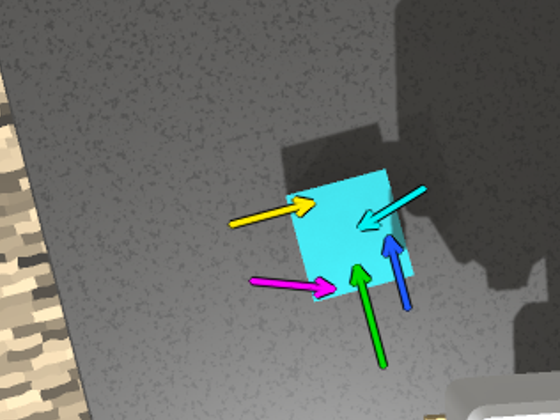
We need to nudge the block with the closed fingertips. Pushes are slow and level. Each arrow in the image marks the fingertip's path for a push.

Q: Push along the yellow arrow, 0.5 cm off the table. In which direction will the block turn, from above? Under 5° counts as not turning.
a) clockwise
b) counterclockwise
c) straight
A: a
